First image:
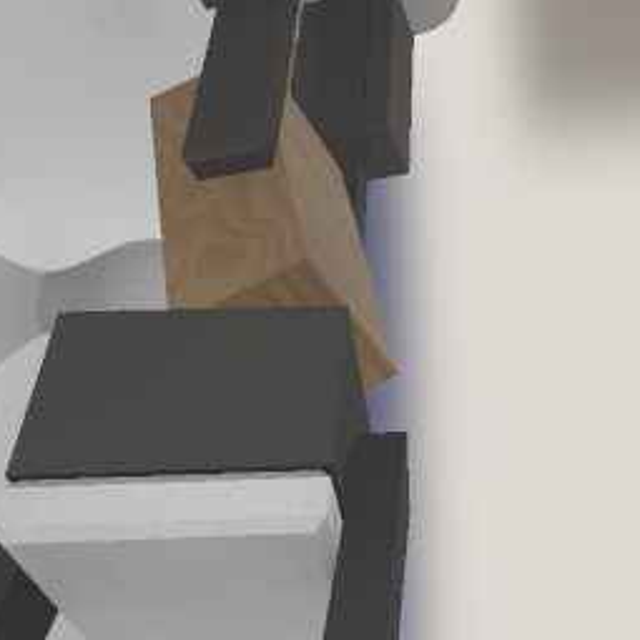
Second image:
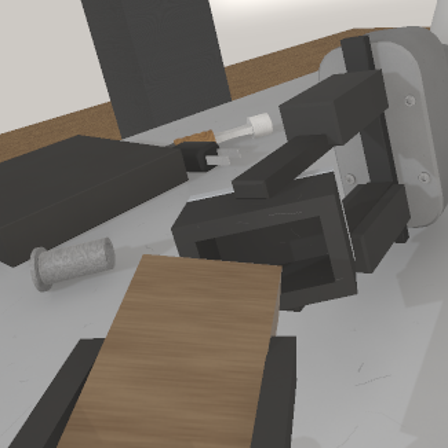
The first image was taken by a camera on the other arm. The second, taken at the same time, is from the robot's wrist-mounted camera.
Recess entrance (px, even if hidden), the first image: [239, 404]
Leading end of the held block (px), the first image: [293, 351]
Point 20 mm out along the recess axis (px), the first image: [262, 268]
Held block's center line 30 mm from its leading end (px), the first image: [264, 205]
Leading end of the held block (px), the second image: [214, 285]
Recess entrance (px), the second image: [266, 262]
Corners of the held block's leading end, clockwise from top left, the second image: [146, 254], [279, 265], [277, 314], [152, 304]
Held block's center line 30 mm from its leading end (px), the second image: [181, 399]
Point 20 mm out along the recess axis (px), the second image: [257, 303]
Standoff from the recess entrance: 13.3 mm
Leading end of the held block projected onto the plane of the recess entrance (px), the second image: [223, 259]
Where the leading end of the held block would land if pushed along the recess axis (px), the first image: [280, 442]
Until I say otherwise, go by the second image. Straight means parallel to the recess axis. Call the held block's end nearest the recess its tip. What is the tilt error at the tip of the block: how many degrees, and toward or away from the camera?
18.1° toward the camera
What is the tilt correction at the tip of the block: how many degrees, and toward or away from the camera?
18.1° away from the camera
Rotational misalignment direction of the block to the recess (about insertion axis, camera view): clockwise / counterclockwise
clockwise
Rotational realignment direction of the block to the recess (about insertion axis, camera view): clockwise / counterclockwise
counterclockwise
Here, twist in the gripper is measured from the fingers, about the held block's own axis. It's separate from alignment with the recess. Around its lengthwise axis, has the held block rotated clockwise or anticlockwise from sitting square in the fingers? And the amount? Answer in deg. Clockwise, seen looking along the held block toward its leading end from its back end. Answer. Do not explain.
Clockwise, 5.0°
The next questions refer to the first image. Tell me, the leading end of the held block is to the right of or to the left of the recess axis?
Right
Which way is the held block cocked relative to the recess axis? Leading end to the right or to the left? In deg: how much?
Right, 14.8°
